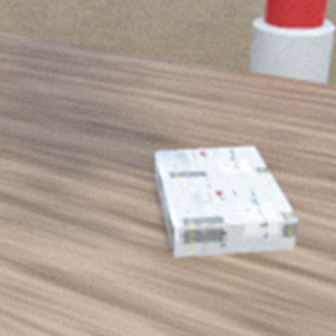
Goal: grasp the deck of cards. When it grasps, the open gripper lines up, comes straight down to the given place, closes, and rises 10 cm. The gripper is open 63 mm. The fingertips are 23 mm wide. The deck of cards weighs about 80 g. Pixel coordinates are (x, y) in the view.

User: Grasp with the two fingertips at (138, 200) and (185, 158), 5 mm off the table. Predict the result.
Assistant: It slips out as the fingers close.
